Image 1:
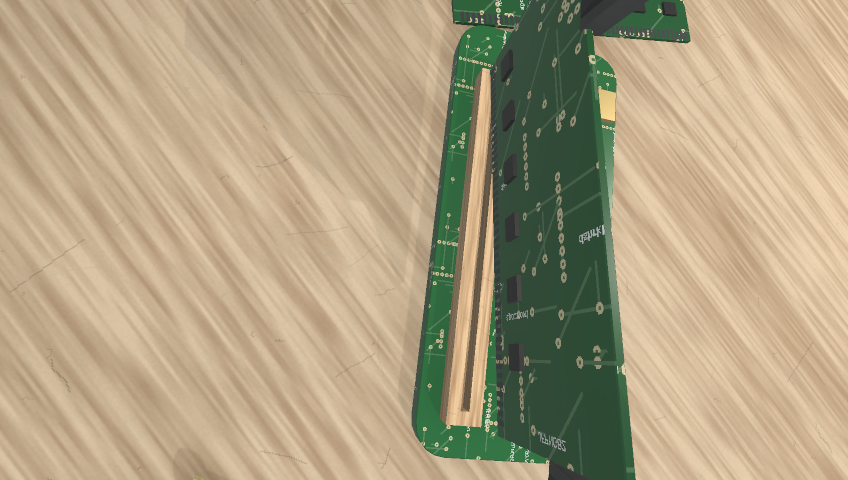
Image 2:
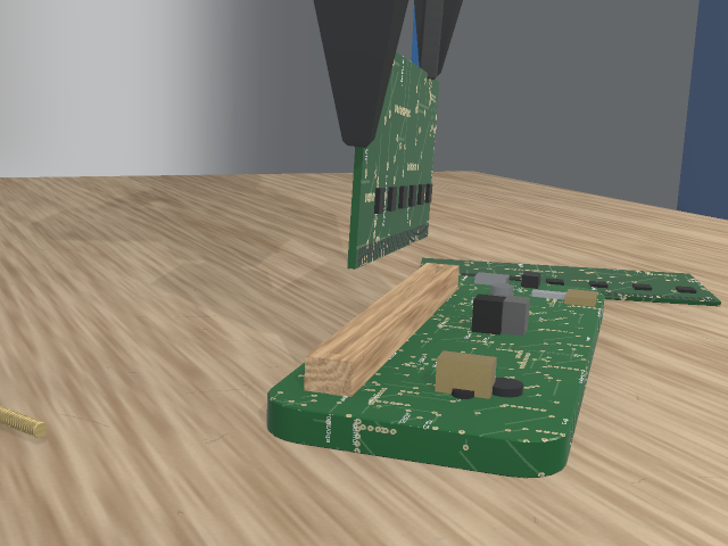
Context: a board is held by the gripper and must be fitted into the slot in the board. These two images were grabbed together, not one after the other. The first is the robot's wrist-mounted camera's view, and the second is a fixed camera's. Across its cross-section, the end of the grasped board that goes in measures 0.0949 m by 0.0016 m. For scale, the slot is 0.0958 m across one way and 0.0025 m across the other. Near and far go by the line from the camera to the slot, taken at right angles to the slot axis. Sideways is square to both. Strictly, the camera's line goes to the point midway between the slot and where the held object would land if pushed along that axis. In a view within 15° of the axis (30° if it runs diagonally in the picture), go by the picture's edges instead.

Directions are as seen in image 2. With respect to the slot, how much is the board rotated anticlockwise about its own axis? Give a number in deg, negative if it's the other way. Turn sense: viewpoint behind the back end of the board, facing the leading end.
4
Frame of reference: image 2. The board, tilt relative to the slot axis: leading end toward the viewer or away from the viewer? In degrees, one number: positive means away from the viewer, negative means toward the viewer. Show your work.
If it were straight, the board would be seen about 80° from end-on
It's seen about 85° from end-on
Its back end leans 85 - 80 = 5° away from the viewer, so its leading end points toward the viewer
=> -5
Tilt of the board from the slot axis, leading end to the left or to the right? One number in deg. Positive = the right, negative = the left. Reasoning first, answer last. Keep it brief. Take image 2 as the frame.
Leading end at (395, 249)
30 mm back along its center line: (404, 122)
If it were straight, that would be at (401, 121)
The difference has a component of 3.0 px to the right
At about 4.31 px/mm, that's 3.0 / 4.31 = 0.7 mm
Its back end leans asin(0.7 / 30) = 1° that way, so its leading end points to the left
=> -1
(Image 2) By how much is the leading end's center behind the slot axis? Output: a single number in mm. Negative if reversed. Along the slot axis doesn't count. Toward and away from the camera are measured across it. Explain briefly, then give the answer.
Image 2: leading end at (395, 249), slot at (397, 301)
Image 1: leading end at (496, 232), slot at (481, 234)
Let g be the gap along the axis, d the offset away from image 2's camera, and s the offset to the right in image 2
s ≈ -1.1 mm
In image 2 it looks 12.3 mm out along the axis: 0.97 g + 0.23 d = 12.3
In image 1 it looks 1.3 mm across the axis (down is positive): -0.93 d + 0.37 s = 1.3
Solving: g = 13.1 mm, d = -1.8 mm
=> -1.8
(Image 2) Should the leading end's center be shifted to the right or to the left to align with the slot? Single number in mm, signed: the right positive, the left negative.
1.1
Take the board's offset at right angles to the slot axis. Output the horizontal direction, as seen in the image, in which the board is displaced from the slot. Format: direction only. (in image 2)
left
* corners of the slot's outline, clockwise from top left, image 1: (492, 85), (499, 87), (470, 405), (461, 404)
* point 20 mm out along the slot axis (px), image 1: (509, 219)
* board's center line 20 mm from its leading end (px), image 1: (531, 206)
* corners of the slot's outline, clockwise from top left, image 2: (331, 351), (434, 267), (443, 267), (343, 352)
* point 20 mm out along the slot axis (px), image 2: (401, 219)
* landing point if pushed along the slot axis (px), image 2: (392, 303)
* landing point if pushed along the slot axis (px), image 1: (479, 241)
